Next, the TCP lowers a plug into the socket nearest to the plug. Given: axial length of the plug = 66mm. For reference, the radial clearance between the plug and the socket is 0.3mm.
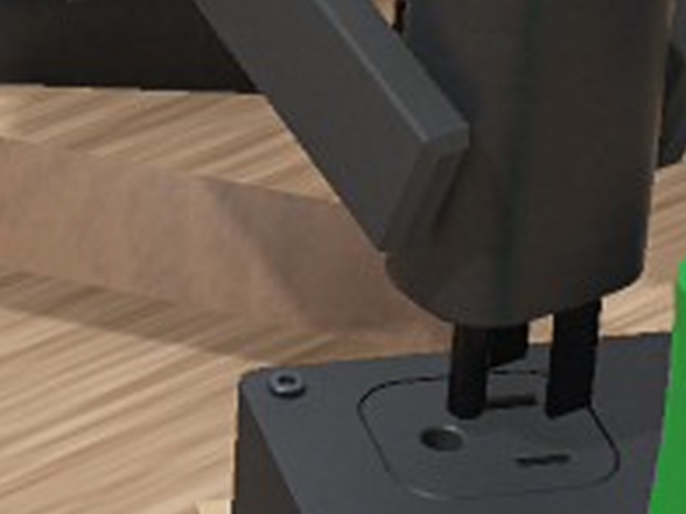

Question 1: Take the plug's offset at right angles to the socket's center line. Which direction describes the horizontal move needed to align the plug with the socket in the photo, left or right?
Left
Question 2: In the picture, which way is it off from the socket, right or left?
right
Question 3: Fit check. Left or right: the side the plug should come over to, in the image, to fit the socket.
Left
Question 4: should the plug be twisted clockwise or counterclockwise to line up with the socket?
clockwise
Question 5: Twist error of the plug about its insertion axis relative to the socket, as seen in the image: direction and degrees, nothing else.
counterclockwise 20°
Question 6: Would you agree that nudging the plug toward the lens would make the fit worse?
No
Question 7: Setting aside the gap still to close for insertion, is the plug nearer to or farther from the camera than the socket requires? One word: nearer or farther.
farther
